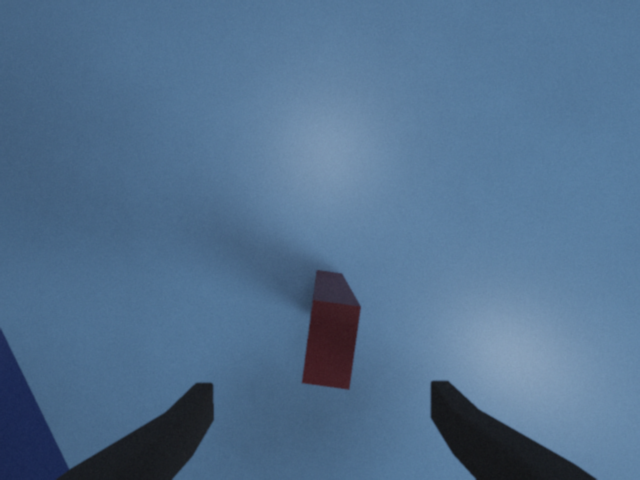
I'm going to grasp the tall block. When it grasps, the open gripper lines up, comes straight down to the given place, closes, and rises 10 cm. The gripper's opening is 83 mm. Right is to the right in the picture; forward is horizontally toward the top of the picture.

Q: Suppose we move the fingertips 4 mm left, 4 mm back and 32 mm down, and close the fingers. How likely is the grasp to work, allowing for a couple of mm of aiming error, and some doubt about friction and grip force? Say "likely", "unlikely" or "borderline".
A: borderline

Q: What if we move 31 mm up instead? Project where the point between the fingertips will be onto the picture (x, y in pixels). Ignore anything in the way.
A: (322, 454)

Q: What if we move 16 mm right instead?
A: (363, 401)

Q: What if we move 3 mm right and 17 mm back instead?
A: (330, 446)

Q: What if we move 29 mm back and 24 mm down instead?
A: (321, 438)
